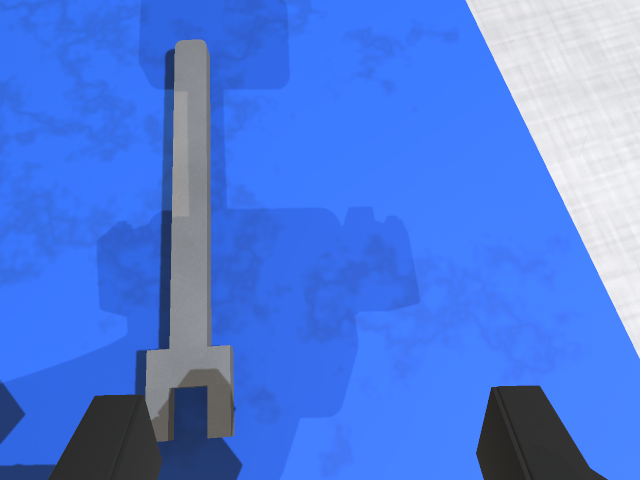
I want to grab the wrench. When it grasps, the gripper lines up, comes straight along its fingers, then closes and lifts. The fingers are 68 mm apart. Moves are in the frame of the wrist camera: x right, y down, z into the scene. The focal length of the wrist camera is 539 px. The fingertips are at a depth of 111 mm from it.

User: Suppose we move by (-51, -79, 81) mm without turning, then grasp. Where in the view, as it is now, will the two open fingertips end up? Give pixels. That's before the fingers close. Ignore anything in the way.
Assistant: (79, 128) and (270, 124)

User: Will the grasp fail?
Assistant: Yes.
